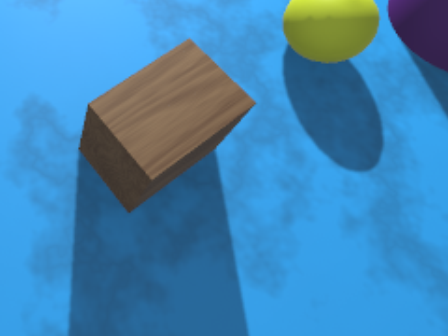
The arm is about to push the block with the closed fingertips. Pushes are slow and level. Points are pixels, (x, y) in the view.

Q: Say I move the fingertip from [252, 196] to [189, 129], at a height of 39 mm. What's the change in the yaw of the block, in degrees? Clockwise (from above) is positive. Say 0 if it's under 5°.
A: -9
